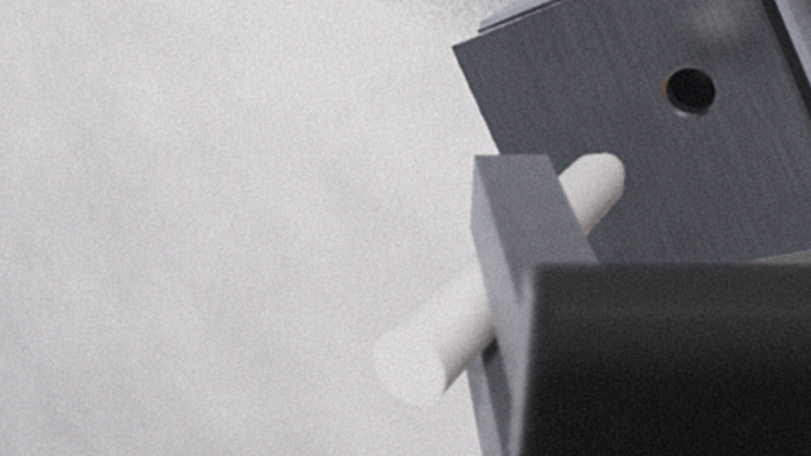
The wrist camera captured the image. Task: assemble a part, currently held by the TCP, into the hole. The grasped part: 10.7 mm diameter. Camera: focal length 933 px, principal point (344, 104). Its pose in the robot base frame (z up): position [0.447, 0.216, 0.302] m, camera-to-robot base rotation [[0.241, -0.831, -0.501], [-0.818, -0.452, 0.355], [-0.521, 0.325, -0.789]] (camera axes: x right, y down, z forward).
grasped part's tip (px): (606, 170)
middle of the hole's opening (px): (689, 92)
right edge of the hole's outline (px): (714, 96)
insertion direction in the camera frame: [0.52, -0.32, 0.79]
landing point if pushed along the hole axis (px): (662, 99)
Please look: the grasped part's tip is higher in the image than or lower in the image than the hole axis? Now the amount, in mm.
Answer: lower, 3.1 mm
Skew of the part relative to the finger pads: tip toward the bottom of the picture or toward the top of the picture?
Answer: down
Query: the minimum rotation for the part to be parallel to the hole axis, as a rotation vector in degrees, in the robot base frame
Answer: [3, -3, 0]
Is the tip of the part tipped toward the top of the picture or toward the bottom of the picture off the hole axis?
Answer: down
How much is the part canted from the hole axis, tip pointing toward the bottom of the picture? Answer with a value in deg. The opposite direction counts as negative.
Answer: +3
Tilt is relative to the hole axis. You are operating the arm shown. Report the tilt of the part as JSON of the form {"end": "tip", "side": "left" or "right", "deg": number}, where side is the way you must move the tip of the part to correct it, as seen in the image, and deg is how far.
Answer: {"end": "tip", "side": "left", "deg": 2}
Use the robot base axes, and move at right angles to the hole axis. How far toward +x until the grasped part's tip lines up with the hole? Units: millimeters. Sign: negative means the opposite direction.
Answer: +4.6
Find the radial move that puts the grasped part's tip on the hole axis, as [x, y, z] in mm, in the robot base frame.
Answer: [4.6, -4.6, 0.0]
